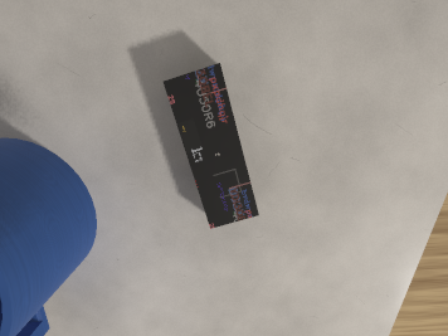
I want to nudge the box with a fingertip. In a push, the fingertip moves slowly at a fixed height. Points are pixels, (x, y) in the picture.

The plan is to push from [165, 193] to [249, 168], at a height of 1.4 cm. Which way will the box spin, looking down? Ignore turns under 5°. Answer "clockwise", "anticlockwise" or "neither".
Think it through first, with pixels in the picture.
In the picture, it goes mostly right.
The center of mass is at [215, 151].
The push's line passes below the center of mass.
Pushing right, below the center of mass, turns it counterclockwise.
Answer: anticlockwise
